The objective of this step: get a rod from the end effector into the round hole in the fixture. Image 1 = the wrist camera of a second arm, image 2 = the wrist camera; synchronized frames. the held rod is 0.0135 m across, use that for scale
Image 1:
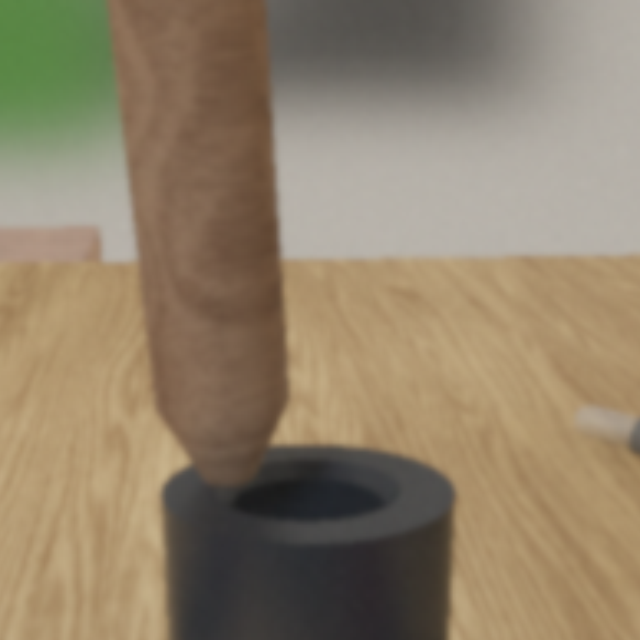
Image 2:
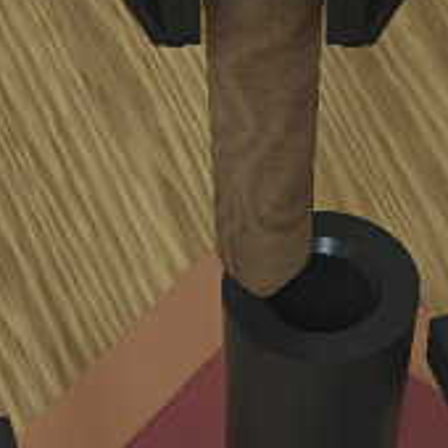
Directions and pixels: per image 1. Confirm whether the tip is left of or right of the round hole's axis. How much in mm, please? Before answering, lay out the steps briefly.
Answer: Tip at (229, 474), round hole at (308, 488)
Gap along the axis ≈ 0.5 mm
Pushed straight in, it lands at (229, 479)
Its miss has a component of 78.8 px left
Scale that way ≈ 9.9 px/mm
Offset = 78.8 / 9.9 = 8.0 mm
=> 8.0 mm left

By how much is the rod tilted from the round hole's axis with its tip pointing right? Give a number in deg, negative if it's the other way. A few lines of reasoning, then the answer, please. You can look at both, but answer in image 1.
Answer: Tip at (229, 474)
30 mm back along its center line: (202, 176)
If it were straight, that would be at (221, 168)
The difference has a component of 17.2 px left
At about 10.89 px/mm, that's 17.2 / 10.89 = 1.6 mm
Its tail end leans asin(1.6 / 30) = 3° that way, so its tip points right
=> 3

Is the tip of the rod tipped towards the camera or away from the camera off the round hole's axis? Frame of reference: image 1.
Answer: Away

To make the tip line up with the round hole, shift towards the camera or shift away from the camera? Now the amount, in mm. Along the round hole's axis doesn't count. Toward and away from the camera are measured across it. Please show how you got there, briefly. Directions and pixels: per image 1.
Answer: Image 1: tip at (229, 474), round hole at (308, 488)
Image 2: tip at (263, 280), round hole at (321, 284)
Let g be the gap along the axis, d the offset away from image 1's camera, and s the offset to the right in image 1
s ≈ -8.0 mm
In image 1 it looks 1.4 mm out along the axis: 0.94 g + 0.33 d + 0.01 s = 1.4
In image 2 it looks 0.1 mm out along the axis: 0.69 g + 0.66 d + 0.29 s = 0.1
Solving: g = 0.5 mm, d = 3.2 mm
=> 3.2 mm towards
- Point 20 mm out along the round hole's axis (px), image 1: (307, 287)
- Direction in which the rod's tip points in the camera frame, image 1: [0.05, 0.87, 0.49]
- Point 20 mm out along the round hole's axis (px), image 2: (328, 175)
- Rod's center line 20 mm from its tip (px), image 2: (263, 186)
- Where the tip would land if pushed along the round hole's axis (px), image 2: (263, 283)
